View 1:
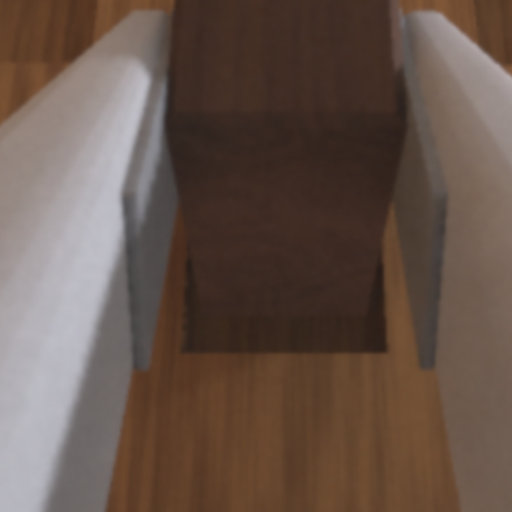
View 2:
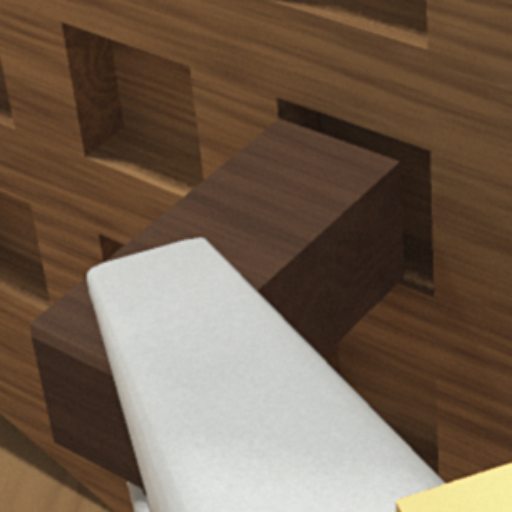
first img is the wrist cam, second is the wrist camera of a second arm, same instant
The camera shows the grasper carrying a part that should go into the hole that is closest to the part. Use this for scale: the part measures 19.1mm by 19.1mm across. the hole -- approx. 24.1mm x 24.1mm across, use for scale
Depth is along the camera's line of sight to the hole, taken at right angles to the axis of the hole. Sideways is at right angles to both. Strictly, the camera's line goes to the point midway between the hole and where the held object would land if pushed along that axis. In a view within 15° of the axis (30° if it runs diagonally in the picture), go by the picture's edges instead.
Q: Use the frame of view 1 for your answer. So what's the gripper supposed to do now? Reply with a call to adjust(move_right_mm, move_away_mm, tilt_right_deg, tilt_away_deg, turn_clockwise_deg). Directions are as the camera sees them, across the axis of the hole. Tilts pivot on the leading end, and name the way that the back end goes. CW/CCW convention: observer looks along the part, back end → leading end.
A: adjust(0.0, -1.5, 0, 0, 0)
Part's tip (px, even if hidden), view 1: (285, 241)
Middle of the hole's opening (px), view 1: (284, 253)
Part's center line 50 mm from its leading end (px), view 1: (286, 22)
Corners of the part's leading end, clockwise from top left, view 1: (217, 176), (352, 176), (357, 311), (211, 311)
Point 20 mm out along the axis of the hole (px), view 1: (285, 186)
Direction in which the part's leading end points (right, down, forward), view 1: [-0.02, 0.56, 0.83]
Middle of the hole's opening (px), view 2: (355, 197)
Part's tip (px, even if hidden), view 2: (345, 194)
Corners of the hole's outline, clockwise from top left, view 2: (276, 96), (430, 150), (434, 297), (289, 239)
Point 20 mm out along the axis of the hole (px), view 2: (265, 279)
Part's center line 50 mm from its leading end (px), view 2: (99, 415)
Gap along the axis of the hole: 0.2 mm
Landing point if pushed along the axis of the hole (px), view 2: (346, 194)
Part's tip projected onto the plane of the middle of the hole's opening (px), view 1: (285, 241)
